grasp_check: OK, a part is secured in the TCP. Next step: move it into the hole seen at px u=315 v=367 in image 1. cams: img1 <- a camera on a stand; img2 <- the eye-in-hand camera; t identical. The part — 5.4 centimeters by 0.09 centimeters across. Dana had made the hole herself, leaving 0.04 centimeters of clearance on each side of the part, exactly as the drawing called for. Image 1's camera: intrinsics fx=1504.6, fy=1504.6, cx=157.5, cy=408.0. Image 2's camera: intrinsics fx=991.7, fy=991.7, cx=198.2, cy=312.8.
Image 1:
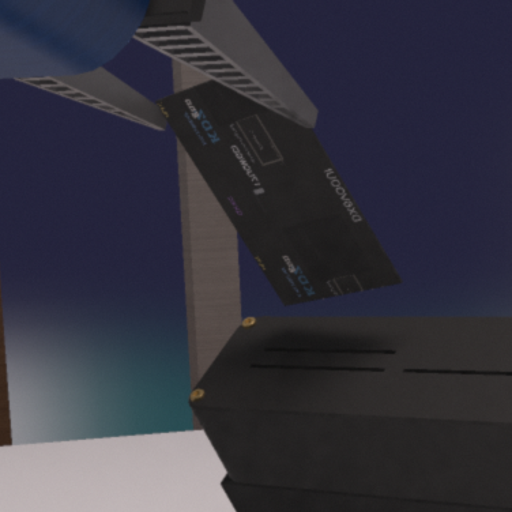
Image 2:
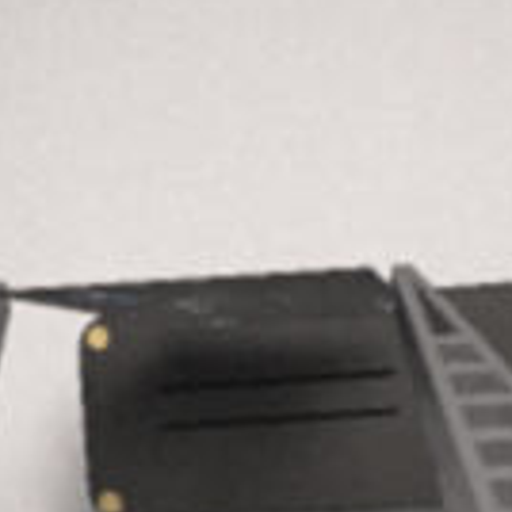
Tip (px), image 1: (341, 294)
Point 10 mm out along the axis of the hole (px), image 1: (304, 345)
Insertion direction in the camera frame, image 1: [0.42, 0.73, 0.54]
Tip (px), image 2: (293, 321)
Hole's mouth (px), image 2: (278, 419)
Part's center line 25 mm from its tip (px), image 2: (268, 313)
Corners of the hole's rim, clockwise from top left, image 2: (163, 423), (395, 407), (396, 414), (164, 431)
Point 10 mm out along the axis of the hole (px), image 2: (278, 423)
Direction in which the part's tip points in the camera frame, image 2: [0.29, 0.07, 0.96]
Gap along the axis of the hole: 1.36 cm
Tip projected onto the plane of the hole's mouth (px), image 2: (293, 322)
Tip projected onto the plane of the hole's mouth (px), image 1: (355, 325)

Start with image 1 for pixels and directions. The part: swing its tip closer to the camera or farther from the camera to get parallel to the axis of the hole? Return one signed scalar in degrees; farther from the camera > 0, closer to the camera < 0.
11

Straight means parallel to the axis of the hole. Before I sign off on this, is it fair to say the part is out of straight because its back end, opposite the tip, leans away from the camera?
Yes

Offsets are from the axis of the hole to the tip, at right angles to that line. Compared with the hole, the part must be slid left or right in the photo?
Left

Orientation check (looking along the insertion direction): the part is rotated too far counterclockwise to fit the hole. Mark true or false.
False

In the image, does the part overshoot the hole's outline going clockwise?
Yes.

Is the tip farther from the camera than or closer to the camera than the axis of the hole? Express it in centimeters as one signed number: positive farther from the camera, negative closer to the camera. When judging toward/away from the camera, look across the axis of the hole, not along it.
1.30

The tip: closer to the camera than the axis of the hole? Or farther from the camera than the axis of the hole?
Farther

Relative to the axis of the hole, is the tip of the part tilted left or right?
Right

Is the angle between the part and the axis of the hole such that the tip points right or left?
Right
